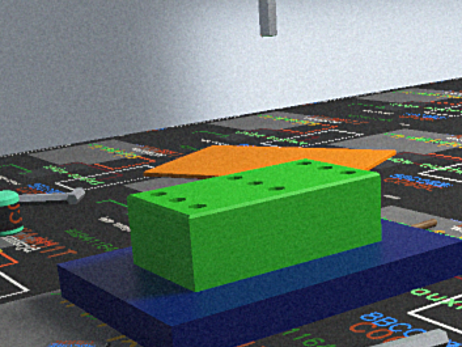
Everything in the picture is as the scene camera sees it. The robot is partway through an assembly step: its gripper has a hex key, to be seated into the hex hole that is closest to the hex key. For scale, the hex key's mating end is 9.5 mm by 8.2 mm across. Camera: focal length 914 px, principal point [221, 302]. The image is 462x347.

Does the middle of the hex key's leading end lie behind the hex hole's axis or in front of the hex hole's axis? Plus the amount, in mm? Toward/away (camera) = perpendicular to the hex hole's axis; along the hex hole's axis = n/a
Hard to tell from this view: probably between 10 mm in front and 3 mm behind. I'd look again from closer, or from another side.
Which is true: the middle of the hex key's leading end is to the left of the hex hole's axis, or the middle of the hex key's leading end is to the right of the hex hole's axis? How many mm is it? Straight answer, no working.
0 mm
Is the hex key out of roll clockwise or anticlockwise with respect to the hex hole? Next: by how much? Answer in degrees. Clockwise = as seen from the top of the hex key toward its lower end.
Unclear from this view: probably between 26 degrees clockwise and 7 degrees anticlockwise. I'd look again from closer, or from another side.
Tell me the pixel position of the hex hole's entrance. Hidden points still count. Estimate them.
[276, 188]
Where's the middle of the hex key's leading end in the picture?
[268, 36]
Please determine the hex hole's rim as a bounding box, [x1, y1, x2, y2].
[267, 186, 285, 190]
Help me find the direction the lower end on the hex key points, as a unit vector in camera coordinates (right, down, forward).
[0.07, 0.94, 0.34]
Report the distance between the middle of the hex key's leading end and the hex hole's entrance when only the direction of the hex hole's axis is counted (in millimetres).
77
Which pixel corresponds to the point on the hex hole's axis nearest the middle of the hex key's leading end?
[268, 36]
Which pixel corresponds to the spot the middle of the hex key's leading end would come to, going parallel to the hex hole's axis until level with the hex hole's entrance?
[276, 188]
